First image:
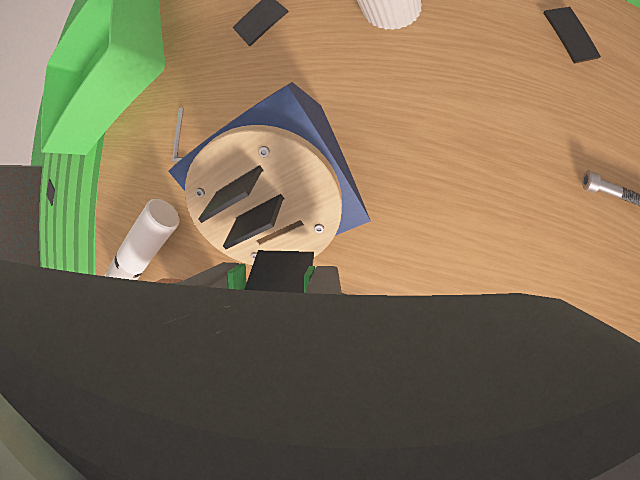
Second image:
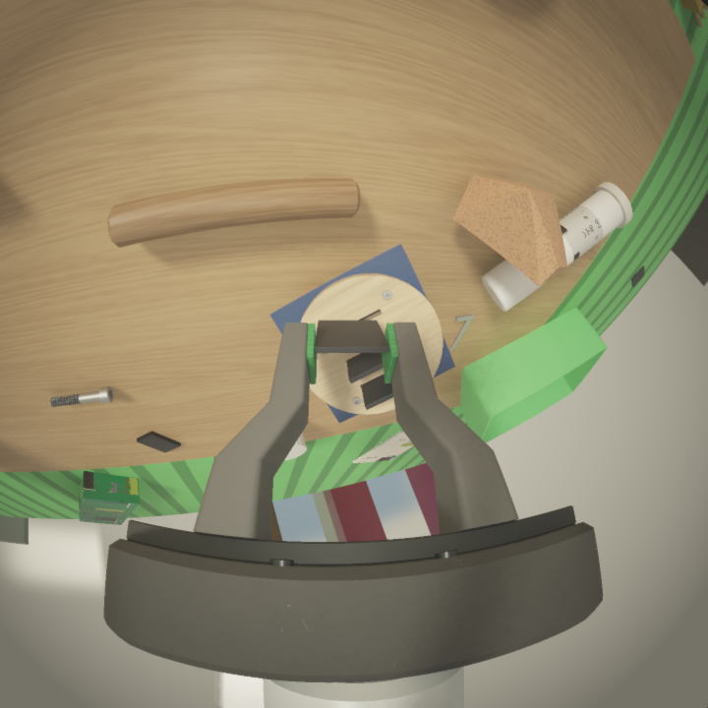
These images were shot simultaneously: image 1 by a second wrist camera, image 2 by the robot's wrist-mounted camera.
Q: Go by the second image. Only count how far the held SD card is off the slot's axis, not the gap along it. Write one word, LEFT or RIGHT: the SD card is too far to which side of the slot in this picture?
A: LEFT
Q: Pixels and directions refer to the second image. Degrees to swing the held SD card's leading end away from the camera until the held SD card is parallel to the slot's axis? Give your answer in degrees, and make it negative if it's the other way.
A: 0
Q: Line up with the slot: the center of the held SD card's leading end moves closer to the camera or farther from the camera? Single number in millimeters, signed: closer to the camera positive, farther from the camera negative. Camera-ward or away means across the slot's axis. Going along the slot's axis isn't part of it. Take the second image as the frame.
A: -4.3
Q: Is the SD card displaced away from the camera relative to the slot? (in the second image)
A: No
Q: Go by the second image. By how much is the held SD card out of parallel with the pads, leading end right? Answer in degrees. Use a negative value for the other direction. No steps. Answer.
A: 0
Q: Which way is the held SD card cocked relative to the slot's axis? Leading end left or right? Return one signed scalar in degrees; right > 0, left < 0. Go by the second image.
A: 0
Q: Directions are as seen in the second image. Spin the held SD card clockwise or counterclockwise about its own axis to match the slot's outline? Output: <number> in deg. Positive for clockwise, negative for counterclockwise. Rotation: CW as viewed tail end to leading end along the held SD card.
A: -28
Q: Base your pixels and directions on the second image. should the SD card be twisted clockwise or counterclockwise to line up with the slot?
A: counterclockwise
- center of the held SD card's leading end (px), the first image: (285, 252)
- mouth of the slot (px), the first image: (278, 233)
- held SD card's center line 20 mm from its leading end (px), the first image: (277, 287)
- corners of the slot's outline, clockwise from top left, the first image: (255, 240), (300, 220), (303, 224), (259, 244)
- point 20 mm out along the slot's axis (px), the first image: (269, 264)
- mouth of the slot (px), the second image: (356, 324)
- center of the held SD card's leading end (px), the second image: (347, 322)
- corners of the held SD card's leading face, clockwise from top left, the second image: (318, 320), (376, 319), (376, 324), (318, 325)
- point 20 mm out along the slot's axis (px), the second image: (360, 339)
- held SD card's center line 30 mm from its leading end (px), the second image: (351, 347)
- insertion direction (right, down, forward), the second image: [-0.02, -0.38, 0.93]
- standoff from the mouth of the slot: 8.6 mm
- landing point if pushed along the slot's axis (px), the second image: (346, 316)
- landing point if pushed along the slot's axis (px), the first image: (289, 239)
